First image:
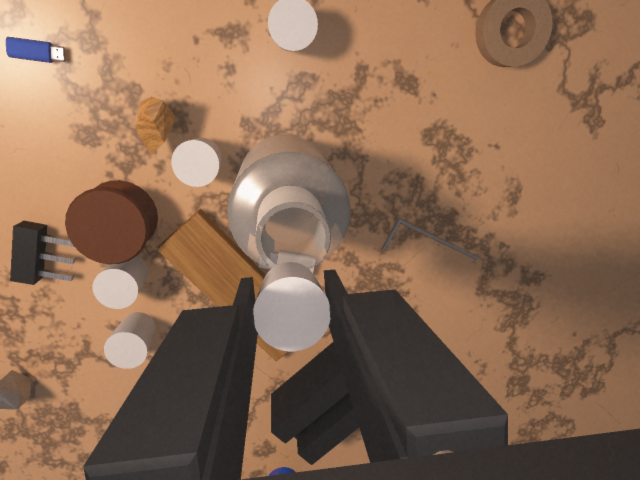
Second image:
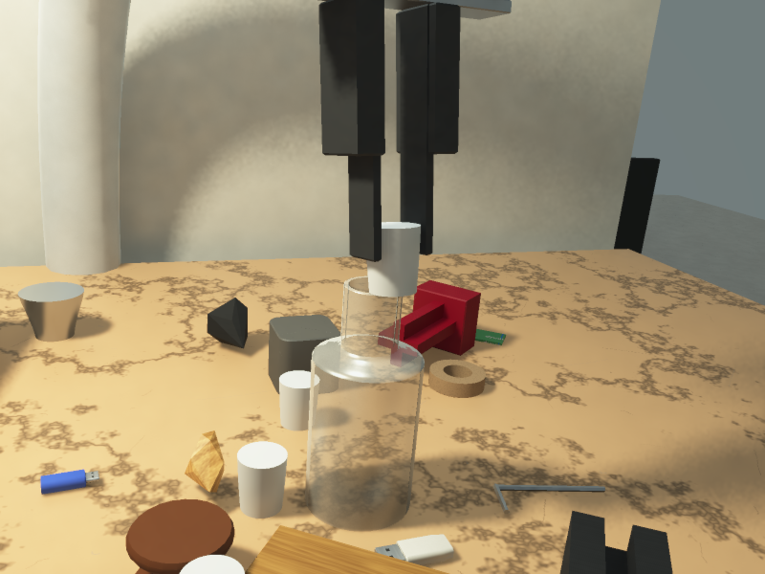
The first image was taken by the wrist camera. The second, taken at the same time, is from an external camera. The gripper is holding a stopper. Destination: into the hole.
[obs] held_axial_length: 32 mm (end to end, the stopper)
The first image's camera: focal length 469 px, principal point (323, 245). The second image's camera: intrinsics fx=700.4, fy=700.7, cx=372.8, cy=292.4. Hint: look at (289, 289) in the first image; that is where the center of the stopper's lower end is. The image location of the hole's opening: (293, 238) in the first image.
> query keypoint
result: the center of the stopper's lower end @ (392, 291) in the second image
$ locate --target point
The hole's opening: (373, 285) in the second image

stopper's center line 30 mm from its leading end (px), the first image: (292, 313)
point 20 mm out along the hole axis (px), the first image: (295, 255)
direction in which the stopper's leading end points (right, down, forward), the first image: [-0.09, -0.18, 0.98]
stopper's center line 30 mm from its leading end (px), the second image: (392, 229)
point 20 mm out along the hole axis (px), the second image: (376, 246)
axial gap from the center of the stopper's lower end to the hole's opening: 3 mm
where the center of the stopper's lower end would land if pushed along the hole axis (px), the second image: (392, 298)
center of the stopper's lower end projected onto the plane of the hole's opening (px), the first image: (289, 286)
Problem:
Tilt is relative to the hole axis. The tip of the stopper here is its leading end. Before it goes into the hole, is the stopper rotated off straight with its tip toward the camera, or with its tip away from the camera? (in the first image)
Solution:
It's rotated with its tip away from the camera.
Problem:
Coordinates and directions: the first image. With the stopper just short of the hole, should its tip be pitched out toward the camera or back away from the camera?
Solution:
Out toward the camera
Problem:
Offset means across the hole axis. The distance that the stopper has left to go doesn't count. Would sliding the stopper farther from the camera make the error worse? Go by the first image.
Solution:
Yes
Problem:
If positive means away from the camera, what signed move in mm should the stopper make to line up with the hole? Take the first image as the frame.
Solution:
-20 mm
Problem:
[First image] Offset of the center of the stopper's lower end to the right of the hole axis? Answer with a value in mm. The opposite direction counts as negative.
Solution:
-4
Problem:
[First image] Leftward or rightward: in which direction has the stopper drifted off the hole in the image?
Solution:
Leftward
